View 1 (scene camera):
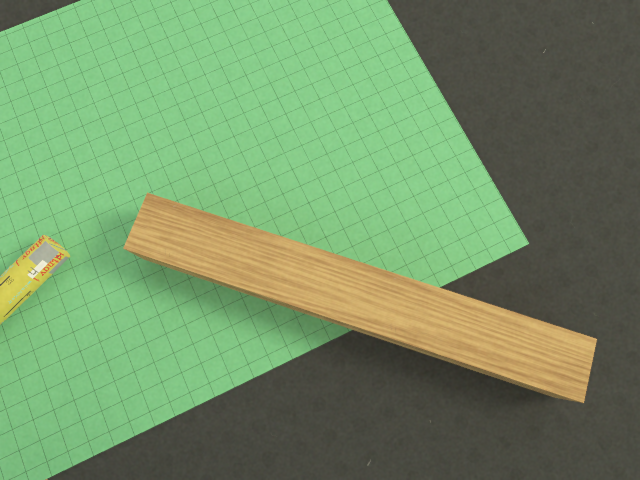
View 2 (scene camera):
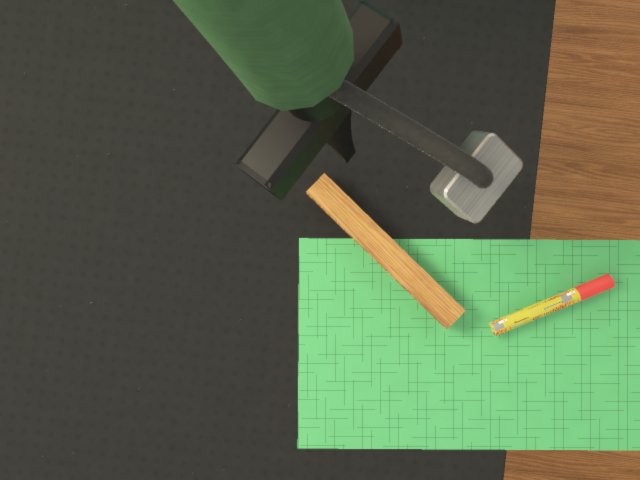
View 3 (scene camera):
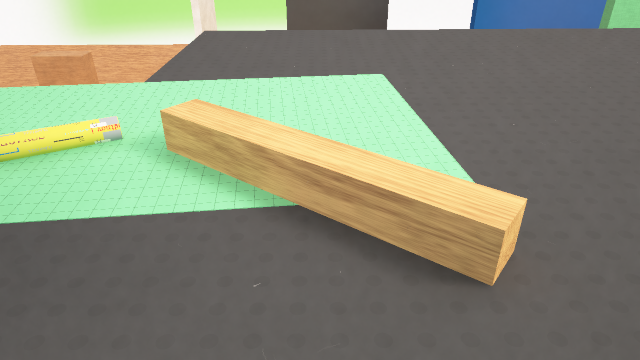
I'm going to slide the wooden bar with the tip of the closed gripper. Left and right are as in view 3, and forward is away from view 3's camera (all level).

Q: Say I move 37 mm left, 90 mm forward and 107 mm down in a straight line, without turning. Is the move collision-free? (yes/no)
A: no
